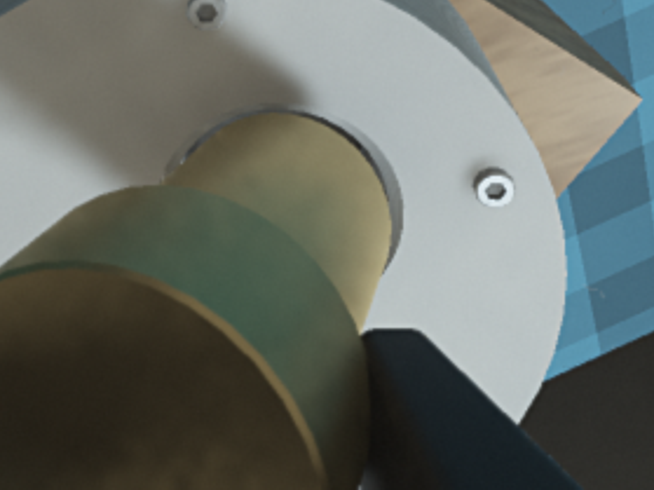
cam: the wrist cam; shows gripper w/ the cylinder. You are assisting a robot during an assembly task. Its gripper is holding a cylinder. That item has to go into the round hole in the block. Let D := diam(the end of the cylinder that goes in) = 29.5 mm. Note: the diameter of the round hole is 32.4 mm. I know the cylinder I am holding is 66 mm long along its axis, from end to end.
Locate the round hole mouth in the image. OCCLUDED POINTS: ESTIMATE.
[278, 214]

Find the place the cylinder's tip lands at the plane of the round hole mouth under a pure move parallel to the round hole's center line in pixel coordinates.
[280, 184]

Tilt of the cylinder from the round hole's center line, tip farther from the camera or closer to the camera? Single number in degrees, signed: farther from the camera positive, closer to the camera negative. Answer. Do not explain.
13

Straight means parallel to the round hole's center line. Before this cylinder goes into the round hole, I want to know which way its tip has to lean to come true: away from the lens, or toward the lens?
Toward the lens

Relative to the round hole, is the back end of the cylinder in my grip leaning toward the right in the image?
No

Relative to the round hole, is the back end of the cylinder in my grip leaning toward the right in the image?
No

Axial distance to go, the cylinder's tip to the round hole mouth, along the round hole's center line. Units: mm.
9.0 mm

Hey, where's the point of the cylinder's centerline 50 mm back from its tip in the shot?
[164, 395]

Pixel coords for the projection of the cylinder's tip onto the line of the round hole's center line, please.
[280, 249]

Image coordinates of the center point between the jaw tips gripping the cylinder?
[142, 378]

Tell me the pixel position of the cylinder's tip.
[282, 217]

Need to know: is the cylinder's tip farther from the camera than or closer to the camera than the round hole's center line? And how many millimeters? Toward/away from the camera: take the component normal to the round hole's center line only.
Closer, 5.0 mm

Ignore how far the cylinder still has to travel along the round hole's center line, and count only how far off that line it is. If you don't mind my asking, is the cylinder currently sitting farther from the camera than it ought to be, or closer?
closer

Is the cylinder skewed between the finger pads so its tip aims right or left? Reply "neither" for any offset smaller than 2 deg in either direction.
Right
